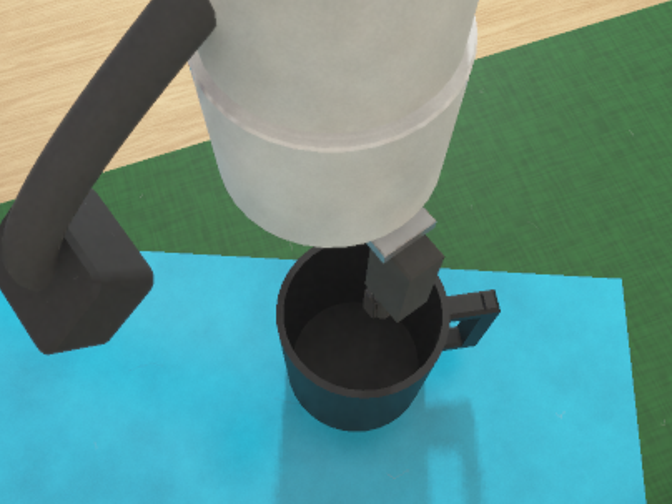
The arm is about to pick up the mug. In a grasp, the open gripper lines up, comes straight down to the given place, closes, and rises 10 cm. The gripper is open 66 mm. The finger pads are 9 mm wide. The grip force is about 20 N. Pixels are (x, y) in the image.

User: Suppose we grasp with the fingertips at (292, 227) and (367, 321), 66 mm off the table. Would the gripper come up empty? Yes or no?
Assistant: No
